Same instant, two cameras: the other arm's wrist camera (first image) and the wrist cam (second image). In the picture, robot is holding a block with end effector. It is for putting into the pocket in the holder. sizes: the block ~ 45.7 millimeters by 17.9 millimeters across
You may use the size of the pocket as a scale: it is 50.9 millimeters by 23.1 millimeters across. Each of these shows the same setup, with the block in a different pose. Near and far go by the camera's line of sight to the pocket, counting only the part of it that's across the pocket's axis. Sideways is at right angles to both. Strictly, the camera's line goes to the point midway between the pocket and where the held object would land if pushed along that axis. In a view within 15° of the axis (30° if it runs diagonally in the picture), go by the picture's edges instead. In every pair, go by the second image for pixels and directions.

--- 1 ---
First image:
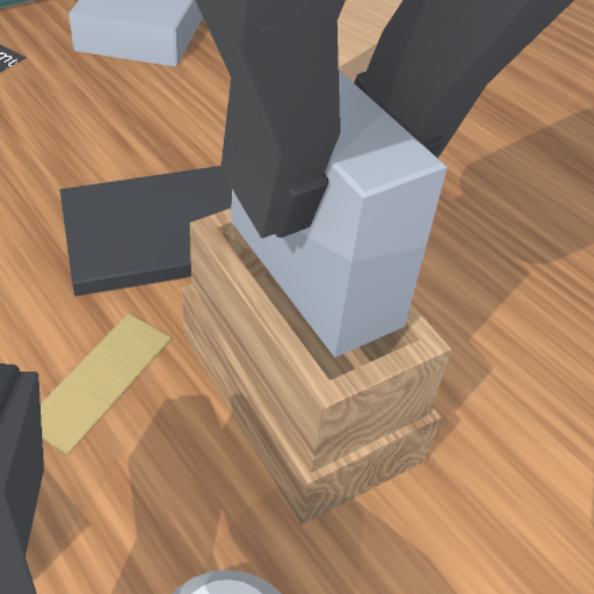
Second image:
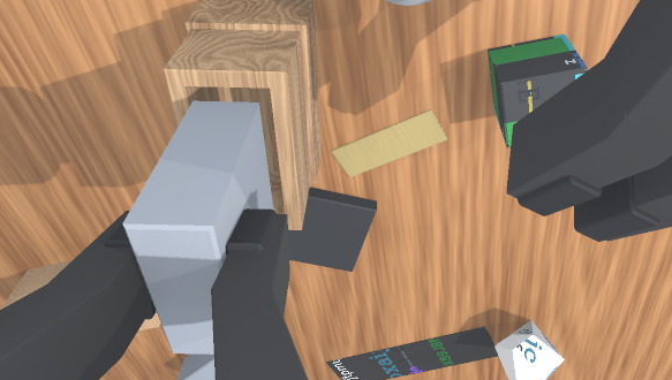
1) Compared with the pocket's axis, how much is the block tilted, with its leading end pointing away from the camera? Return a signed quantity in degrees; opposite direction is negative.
0
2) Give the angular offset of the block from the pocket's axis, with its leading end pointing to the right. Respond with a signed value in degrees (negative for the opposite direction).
0
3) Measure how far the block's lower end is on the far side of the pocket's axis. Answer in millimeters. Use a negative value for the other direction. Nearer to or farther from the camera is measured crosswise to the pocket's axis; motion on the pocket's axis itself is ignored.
0.0
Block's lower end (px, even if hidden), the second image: [238, 165]
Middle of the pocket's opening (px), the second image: [240, 159]
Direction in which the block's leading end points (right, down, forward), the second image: [0.01, -0.58, 0.82]

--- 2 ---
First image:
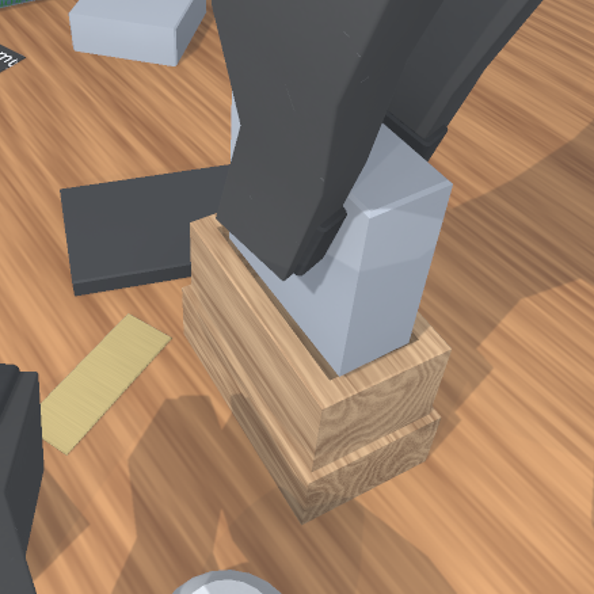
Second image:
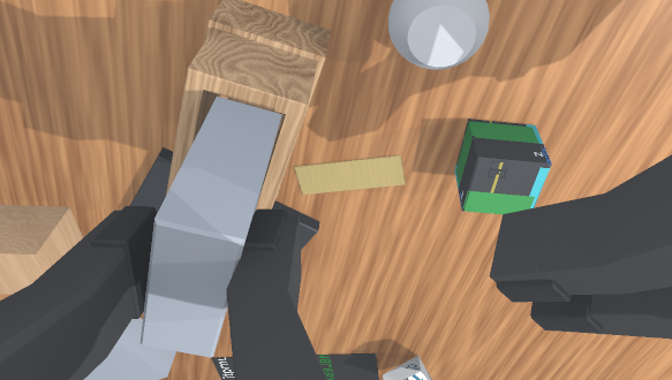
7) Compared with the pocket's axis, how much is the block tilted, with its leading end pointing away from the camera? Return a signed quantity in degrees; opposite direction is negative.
0
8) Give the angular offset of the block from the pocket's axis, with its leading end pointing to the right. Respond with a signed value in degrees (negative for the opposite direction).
0
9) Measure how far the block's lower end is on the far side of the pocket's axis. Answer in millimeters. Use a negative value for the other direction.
-4.1
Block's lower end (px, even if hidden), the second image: [236, 164]
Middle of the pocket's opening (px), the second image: [228, 168]
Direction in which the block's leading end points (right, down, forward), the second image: [0.01, -0.58, 0.82]

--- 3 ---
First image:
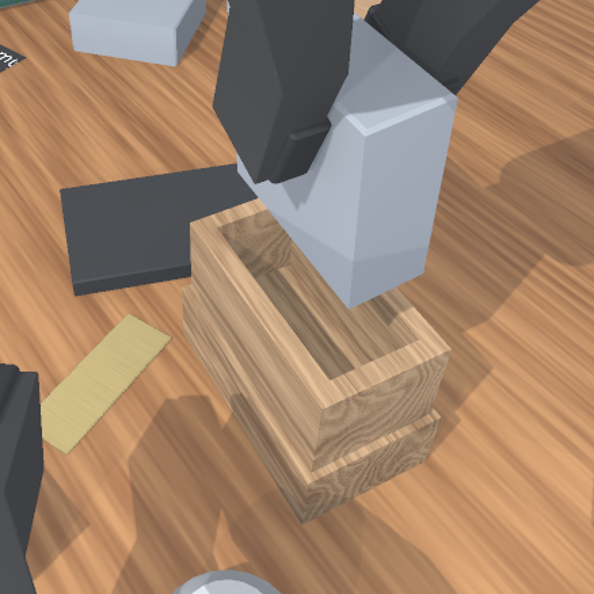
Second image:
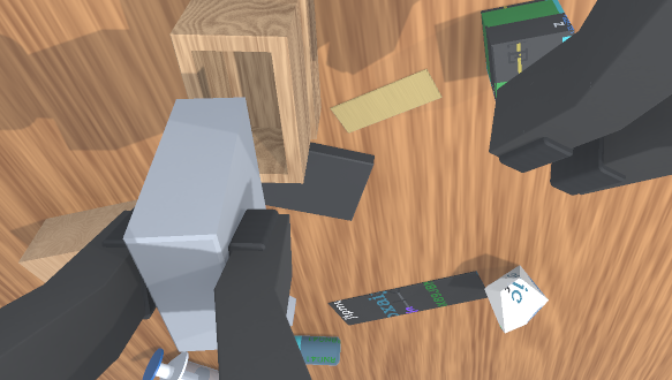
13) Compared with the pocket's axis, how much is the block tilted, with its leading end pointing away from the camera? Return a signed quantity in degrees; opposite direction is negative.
3
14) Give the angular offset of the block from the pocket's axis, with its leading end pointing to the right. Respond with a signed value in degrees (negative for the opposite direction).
-4
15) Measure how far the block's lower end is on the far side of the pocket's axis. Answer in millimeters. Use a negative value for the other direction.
0.8
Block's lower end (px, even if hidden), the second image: [226, 158]
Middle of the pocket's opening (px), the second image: [244, 118]
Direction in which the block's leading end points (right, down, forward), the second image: [-0.07, -0.64, 0.76]

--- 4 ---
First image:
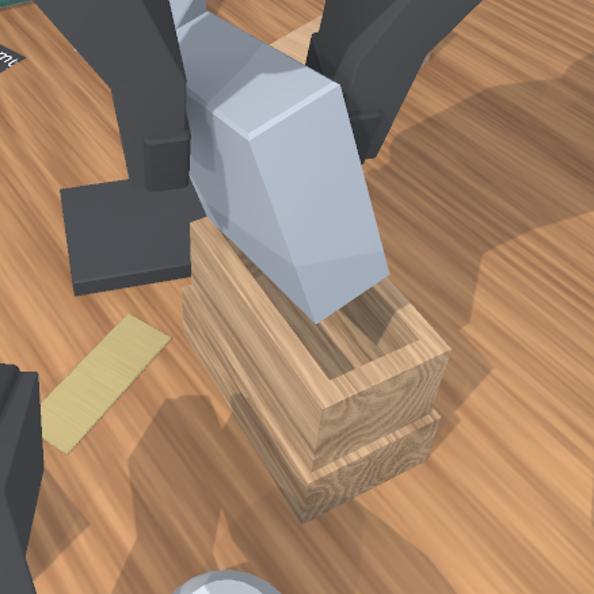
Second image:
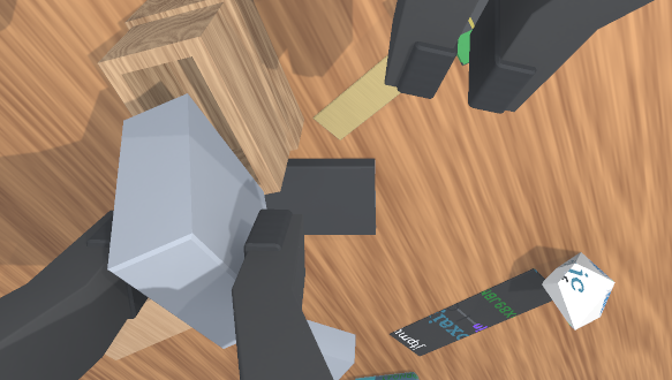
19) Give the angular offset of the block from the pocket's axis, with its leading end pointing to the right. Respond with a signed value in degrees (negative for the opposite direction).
-18
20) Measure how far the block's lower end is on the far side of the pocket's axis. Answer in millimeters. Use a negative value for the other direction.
-5.5
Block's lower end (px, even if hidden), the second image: [201, 158]
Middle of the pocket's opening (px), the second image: [196, 133]
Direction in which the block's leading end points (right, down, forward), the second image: [-0.28, -0.65, 0.71]
